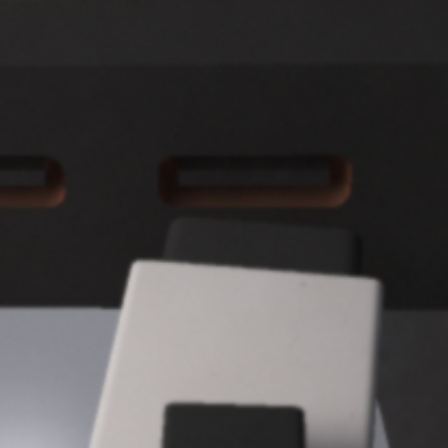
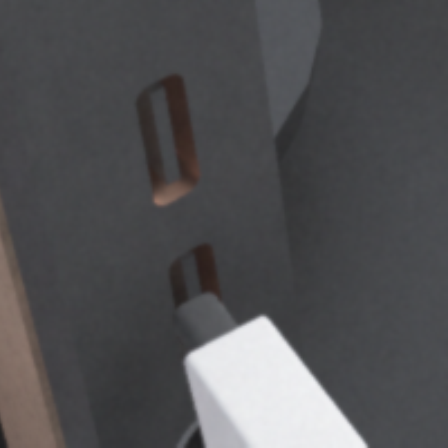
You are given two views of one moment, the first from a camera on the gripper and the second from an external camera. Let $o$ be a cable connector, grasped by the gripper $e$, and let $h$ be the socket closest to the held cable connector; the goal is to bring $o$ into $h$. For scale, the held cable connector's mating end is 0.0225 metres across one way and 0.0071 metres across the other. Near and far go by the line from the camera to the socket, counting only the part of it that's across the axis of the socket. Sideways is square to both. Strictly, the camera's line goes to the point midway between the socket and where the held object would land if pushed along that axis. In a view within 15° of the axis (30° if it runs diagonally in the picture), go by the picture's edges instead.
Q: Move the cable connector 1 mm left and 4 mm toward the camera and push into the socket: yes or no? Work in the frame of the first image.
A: No. Tilt the cable connector's rear end 7° right and 4° toward the camera, pivoting on its tip. Then make that move, and slide it straight in.

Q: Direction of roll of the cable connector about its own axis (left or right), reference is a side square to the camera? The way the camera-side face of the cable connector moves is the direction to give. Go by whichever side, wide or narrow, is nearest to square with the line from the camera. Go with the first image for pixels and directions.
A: Left

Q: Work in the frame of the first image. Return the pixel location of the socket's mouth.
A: [253, 181]

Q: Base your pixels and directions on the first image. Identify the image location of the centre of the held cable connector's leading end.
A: [264, 245]

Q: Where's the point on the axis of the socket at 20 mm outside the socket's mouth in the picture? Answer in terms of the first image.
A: [257, 284]

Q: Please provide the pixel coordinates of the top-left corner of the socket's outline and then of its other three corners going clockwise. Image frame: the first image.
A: [157, 155], [352, 154], [348, 207], [157, 207]

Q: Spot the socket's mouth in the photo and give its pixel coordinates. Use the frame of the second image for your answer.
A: [198, 302]

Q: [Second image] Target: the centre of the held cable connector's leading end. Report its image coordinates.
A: [205, 355]

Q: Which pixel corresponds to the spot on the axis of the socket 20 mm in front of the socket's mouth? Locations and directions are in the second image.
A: [274, 394]

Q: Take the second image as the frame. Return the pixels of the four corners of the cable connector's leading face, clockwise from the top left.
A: [168, 310], [213, 287], [240, 398], [197, 421]

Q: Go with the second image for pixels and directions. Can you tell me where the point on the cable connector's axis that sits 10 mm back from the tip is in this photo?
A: [236, 399]

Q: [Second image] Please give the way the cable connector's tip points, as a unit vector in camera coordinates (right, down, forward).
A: [-0.48, -0.39, 0.79]

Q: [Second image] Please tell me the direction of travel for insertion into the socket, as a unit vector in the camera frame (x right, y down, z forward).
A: [-0.56, -0.46, 0.69]

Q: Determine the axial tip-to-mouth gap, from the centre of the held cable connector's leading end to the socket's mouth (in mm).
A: 8 mm

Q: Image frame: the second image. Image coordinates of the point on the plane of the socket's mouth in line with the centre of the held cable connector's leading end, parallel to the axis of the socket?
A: [177, 320]

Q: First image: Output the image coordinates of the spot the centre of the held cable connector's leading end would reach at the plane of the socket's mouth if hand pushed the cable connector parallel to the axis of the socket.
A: [263, 207]
